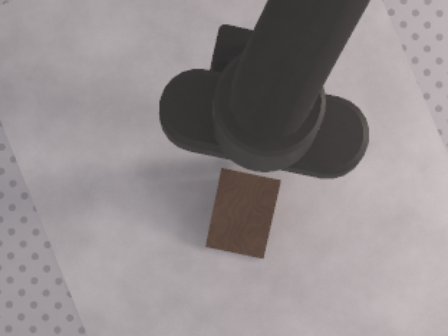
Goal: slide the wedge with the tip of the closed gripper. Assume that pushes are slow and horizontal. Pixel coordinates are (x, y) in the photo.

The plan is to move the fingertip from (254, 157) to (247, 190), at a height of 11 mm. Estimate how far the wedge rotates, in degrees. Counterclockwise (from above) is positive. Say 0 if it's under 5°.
0
